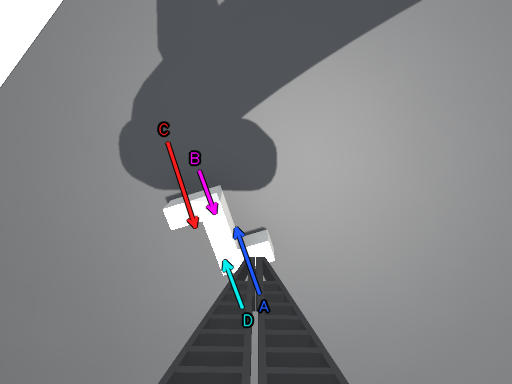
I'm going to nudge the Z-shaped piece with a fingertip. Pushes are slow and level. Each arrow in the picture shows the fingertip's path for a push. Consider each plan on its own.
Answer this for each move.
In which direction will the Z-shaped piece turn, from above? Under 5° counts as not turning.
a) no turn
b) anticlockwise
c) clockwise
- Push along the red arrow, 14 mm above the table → b
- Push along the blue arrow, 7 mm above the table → b
